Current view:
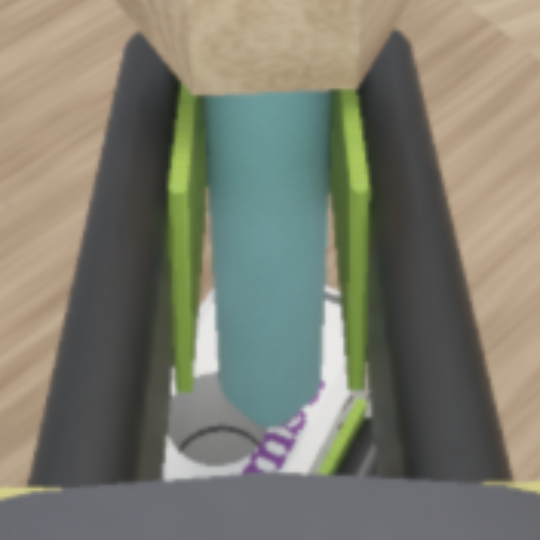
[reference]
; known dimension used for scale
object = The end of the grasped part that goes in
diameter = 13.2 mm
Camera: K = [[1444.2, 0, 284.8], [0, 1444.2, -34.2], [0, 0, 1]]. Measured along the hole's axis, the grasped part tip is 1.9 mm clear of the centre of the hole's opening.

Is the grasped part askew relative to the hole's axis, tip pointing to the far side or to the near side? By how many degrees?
0°
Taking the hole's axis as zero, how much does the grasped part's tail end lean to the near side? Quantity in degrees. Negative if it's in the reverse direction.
0
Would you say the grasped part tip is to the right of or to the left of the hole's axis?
Right
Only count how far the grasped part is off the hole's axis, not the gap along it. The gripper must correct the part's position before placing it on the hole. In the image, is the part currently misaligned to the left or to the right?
To the right
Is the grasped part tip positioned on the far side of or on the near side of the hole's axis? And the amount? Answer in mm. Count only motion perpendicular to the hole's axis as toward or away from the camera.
Far side, 1 mm
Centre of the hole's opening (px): (217, 417)
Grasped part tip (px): (270, 404)
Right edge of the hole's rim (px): (269, 415)
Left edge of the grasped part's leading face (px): (244, 405)
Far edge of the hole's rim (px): (216, 371)
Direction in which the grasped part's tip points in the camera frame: [0.00, 0.73, 0.68]
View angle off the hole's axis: 30°
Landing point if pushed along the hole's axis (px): (270, 411)
